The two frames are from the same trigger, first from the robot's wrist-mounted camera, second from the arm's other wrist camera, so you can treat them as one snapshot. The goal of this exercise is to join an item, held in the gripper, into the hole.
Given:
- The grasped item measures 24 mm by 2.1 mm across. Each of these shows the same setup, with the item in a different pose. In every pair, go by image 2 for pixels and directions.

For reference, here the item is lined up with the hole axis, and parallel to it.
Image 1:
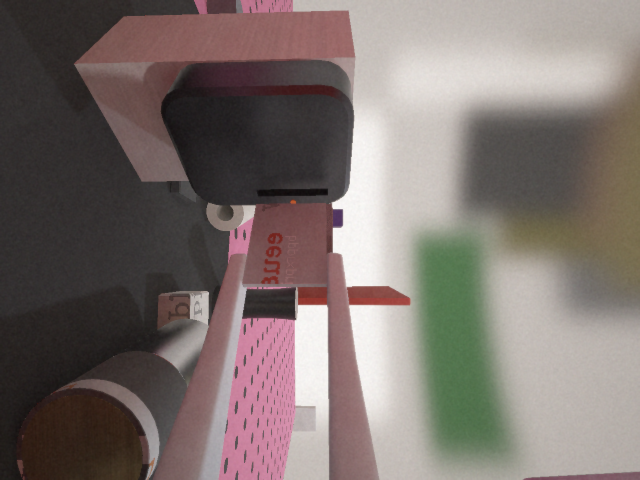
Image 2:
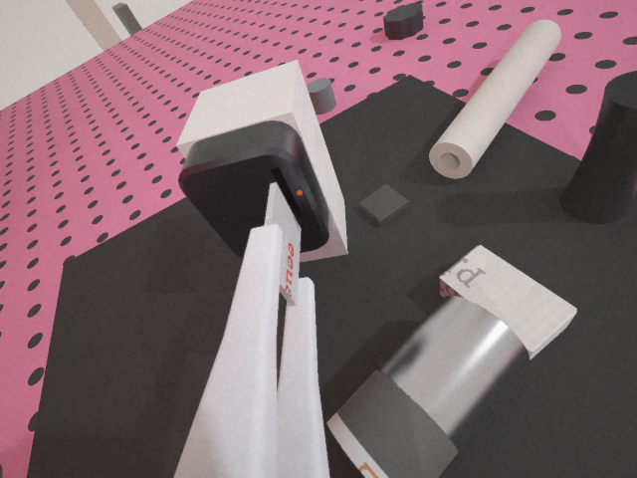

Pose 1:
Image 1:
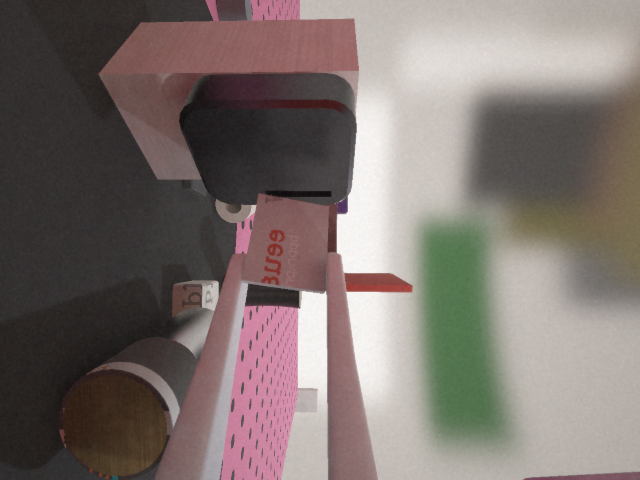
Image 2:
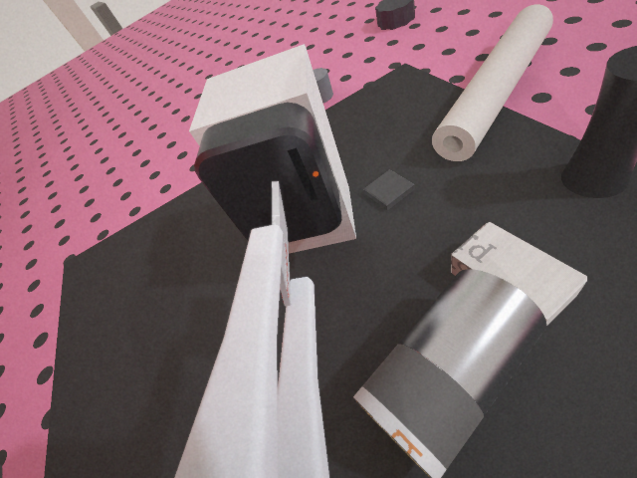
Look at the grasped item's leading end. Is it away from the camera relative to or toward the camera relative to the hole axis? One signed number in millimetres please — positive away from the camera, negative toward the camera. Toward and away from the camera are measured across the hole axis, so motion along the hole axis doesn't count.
3
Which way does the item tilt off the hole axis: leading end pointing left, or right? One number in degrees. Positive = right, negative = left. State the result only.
-3
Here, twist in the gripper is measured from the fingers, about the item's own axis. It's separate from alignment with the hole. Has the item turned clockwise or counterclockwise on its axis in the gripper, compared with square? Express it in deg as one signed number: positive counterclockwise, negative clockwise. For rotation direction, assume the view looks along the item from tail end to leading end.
-14

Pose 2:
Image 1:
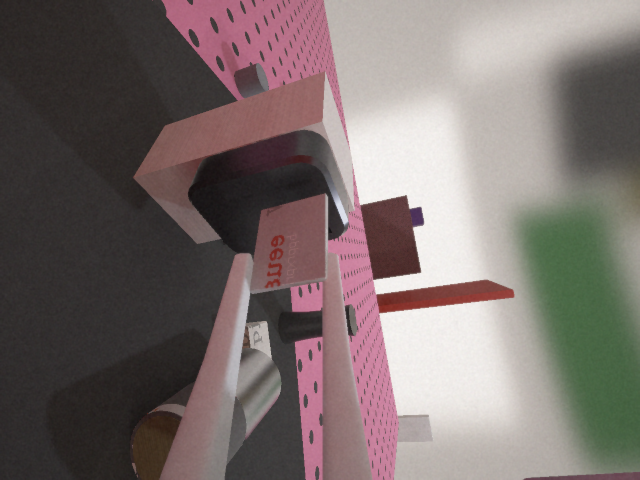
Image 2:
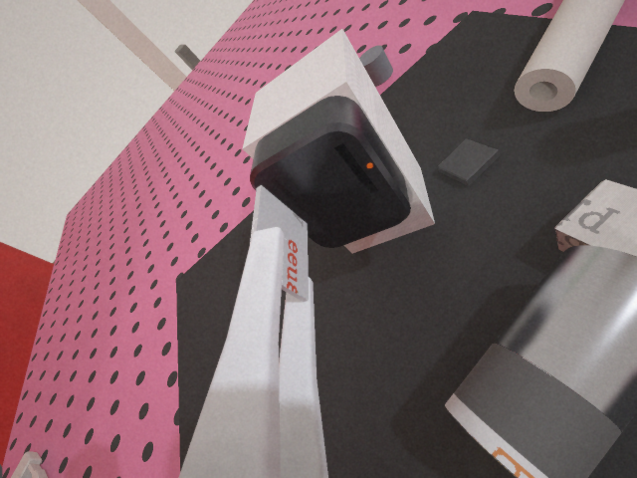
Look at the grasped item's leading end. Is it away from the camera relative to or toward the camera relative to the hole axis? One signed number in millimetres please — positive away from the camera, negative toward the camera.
9
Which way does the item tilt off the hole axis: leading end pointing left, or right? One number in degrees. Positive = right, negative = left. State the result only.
-3
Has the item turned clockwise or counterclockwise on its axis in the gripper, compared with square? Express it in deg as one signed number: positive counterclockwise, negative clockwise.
20

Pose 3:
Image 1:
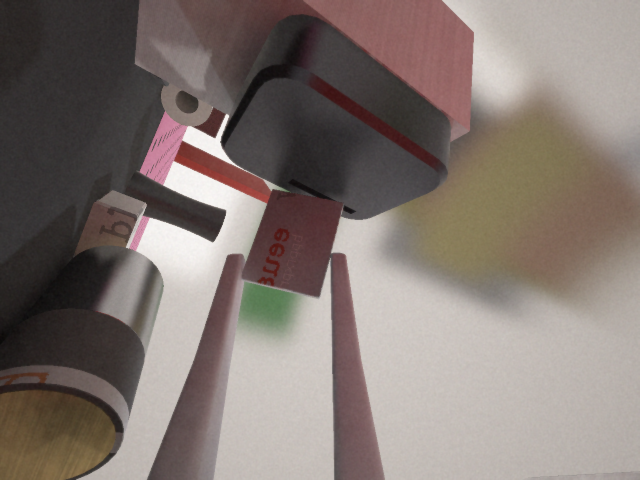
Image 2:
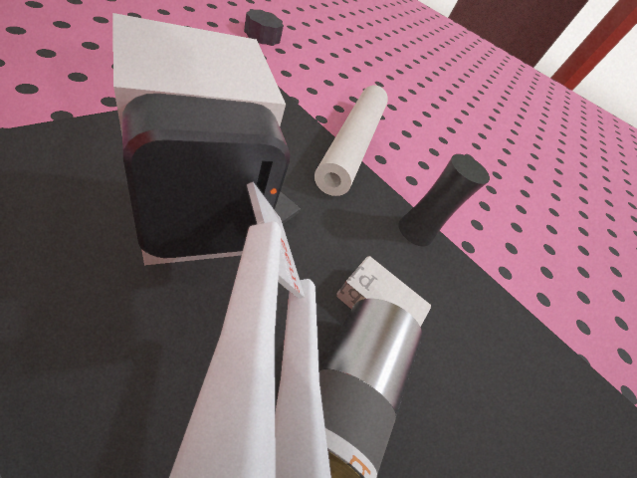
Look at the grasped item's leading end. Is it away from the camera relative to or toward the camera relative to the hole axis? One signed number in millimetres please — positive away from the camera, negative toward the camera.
5
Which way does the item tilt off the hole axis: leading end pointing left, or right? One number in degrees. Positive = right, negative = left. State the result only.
1
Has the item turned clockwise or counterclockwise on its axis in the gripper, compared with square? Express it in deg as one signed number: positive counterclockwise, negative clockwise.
1

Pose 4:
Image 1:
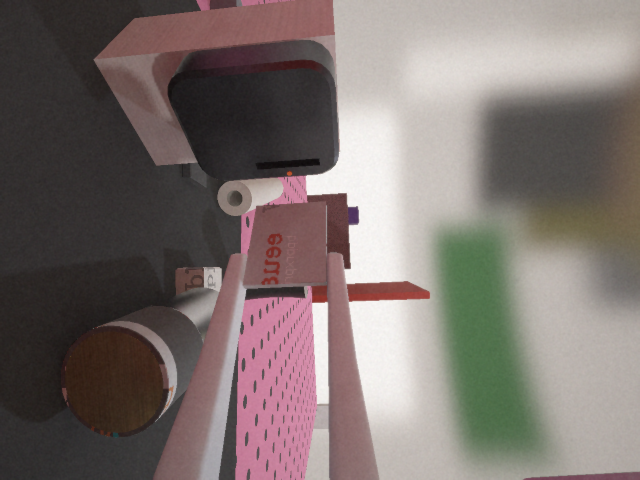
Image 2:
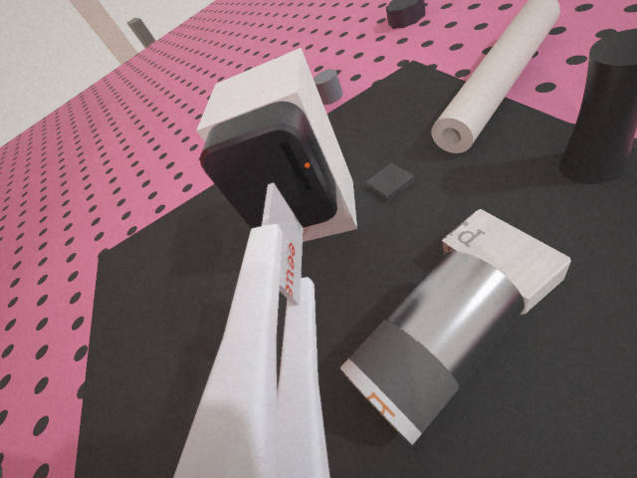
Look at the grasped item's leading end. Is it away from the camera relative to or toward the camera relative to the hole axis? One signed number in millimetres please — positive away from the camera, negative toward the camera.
-2
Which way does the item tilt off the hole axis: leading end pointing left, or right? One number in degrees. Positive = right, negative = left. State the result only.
0
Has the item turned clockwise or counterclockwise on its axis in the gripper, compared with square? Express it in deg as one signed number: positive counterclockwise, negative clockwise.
4

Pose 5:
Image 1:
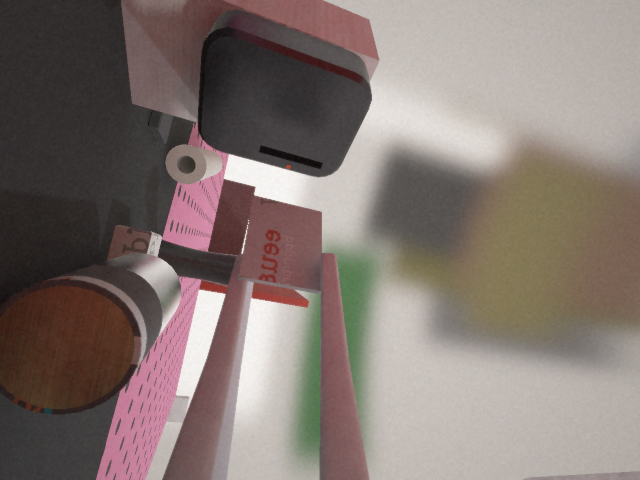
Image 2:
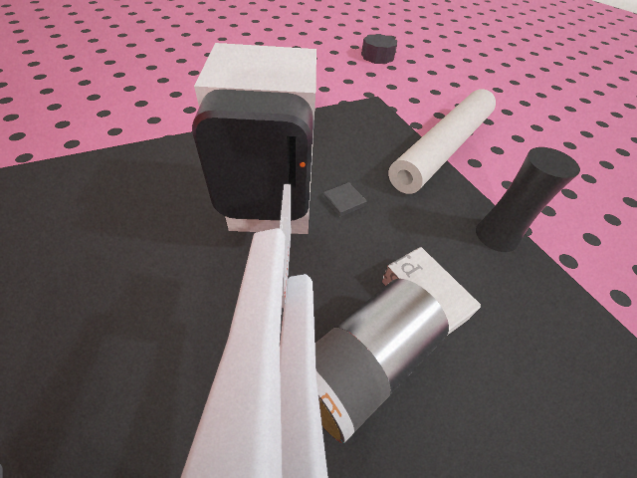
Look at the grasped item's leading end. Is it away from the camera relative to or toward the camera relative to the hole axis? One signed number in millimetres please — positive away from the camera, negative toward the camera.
0
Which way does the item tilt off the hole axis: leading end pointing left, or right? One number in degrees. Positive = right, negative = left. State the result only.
0
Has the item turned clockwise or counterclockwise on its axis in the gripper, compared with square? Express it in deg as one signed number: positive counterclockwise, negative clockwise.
-20
